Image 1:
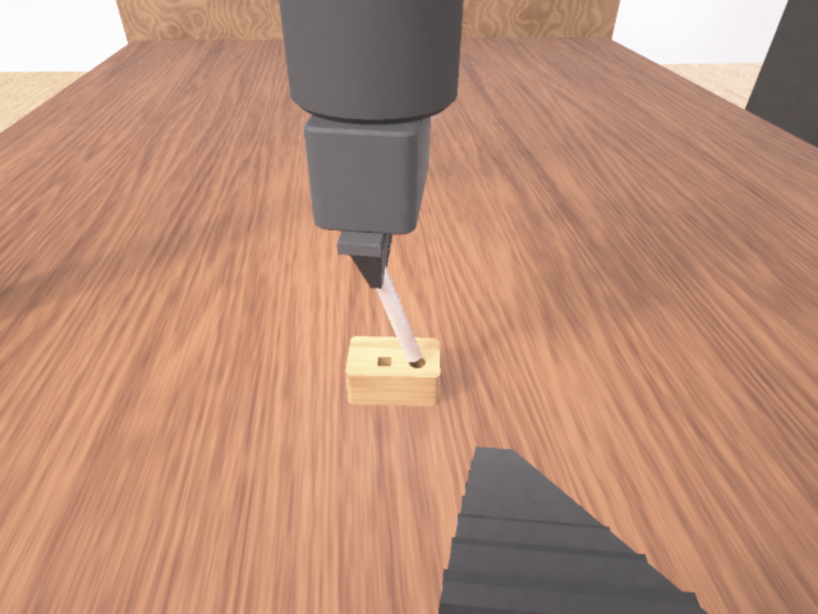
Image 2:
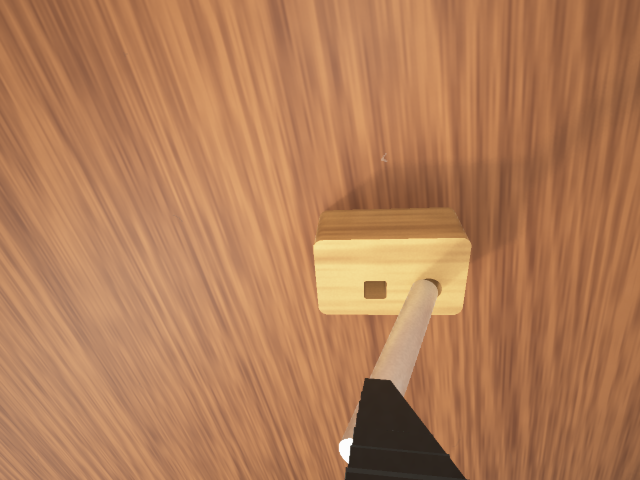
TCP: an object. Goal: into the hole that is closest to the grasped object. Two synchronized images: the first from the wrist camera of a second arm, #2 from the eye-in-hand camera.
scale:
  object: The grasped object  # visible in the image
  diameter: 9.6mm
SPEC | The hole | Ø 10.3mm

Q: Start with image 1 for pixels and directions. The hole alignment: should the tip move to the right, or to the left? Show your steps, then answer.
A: Tip at [414, 356], hole at [417, 362]
Gap along the axis ≈ 3.0 mm
Pushed straight in, it lands at [414, 360]
Its miss has a component of 2.9 px to the left
Scale that way ≈ 1.69 px/mm
Offset = 2.9 / 1.69 = 1.7 mm
So: Right

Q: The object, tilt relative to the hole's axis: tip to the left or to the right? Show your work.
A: Tip at [414, 356]
50 mm back along its center line: [385, 287]
If it were straight, that would be at [416, 288]
The difference has a component of 31.3 px to the left
At about 1.86 px/mm, that's 31.3 / 1.86 = 16.8 mm
Its rear end leans asin(16.8 / 50) = 20° that way, so its tip points to the right
So: Right

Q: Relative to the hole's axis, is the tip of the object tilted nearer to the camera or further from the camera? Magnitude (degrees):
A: Nearer, 5 degrees

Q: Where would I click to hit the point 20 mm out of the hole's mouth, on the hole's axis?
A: [417, 336]

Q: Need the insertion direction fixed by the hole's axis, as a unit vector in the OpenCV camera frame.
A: [-0.01, 0.79, 0.61]

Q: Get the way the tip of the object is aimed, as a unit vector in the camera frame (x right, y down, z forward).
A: [0.32, 0.80, 0.51]

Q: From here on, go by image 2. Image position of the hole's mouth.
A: [427, 289]

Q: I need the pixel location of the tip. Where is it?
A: [424, 291]

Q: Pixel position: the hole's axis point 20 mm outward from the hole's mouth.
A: [437, 327]

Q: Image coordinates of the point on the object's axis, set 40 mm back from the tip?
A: [395, 364]

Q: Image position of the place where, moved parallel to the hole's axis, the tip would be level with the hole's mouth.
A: [423, 286]

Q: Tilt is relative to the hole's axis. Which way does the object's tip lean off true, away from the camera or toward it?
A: Away

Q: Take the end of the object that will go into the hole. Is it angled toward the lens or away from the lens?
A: Away from the lens

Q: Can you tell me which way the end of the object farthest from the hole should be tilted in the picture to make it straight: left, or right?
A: Right

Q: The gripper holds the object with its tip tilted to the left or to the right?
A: The tip is tilted to the right.
